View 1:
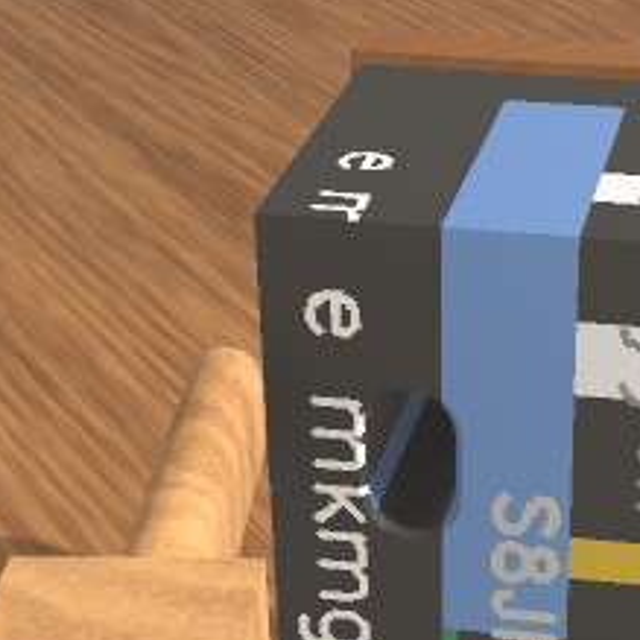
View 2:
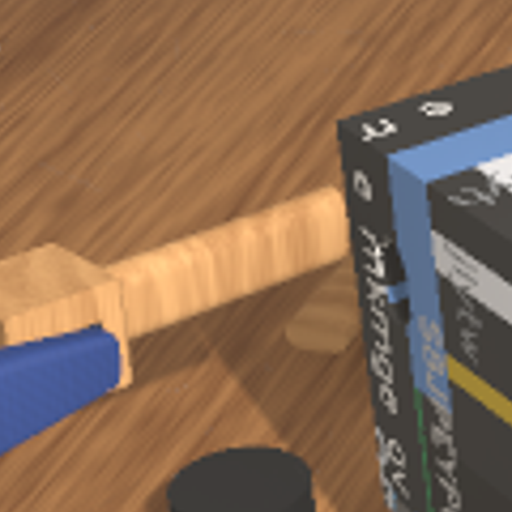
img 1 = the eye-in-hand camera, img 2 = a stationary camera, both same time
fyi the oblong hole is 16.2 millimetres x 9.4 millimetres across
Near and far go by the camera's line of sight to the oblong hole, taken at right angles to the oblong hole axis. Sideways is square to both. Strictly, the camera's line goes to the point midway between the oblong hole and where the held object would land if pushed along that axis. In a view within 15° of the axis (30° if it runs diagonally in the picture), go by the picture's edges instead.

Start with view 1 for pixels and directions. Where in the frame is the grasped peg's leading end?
(228, 411)
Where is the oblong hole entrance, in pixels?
(410, 465)
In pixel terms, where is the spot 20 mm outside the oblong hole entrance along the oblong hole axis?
(367, 562)
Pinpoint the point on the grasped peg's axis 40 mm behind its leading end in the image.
(169, 597)
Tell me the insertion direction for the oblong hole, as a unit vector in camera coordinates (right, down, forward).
[0.16, -0.54, 0.83]
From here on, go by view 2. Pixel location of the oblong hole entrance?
(393, 282)
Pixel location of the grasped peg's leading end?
(334, 222)
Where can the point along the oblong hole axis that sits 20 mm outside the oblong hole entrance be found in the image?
(293, 317)
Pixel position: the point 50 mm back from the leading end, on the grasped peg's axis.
(100, 309)
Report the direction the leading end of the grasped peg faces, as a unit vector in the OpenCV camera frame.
[0.71, -0.32, 0.63]
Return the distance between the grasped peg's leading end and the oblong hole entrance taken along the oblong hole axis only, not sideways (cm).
0.1 cm
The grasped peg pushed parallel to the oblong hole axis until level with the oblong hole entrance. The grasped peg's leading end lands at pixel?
(339, 221)
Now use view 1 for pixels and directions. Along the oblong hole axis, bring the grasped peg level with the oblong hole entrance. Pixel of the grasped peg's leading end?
(230, 407)
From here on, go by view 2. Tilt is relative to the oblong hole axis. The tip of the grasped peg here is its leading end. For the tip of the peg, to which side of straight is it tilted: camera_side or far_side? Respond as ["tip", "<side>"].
["tip", "far_side"]
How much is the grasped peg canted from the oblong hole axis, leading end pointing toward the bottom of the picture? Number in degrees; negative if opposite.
-1
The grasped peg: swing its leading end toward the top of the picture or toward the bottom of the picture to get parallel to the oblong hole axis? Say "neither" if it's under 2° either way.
neither
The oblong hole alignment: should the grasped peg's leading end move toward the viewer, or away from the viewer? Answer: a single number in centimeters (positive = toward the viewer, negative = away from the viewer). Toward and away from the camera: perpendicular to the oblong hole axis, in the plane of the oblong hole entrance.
1.4
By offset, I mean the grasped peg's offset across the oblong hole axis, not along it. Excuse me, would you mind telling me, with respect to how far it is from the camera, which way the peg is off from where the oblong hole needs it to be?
Too far from the camera
